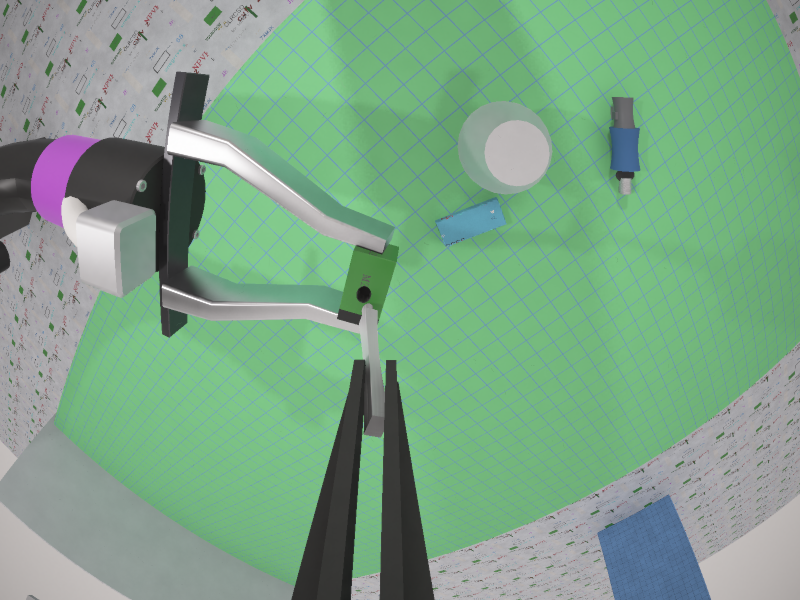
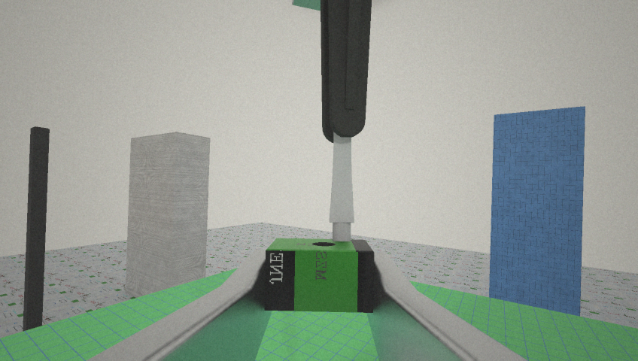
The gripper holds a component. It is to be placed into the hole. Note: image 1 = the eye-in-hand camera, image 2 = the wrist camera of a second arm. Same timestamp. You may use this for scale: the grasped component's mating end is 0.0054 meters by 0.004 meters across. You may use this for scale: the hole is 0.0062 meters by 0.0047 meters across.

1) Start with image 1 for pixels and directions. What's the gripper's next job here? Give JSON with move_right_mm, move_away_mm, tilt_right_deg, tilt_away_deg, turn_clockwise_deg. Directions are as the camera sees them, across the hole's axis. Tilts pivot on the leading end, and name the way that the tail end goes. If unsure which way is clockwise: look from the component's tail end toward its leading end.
{"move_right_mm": -2.7, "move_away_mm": -5.2, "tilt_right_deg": -10, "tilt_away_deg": 0, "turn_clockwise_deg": -4}
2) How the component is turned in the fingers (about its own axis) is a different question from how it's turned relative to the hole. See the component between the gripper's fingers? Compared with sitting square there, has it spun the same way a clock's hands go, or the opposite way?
It has spun the same way as a clock's hands, by 20°.
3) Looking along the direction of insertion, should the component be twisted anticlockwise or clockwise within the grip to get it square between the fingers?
anticlockwise
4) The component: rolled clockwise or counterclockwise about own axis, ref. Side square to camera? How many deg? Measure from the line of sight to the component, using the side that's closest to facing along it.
21 deg clockwise
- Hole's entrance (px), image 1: (363, 294)
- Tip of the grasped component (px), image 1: (367, 309)
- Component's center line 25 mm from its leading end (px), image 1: (370, 351)
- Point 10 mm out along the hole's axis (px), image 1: (359, 307)
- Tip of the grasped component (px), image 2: (341, 241)
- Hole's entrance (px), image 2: (323, 244)
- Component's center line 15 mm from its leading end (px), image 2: (342, 191)
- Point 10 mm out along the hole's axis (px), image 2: (324, 209)
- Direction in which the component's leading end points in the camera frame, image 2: [-0.02, 0.98, -0.17]
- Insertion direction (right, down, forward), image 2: [-0.02, 1.00, 0.00]
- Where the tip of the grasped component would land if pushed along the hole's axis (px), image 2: (341, 242)
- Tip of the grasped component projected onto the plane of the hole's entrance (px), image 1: (367, 308)
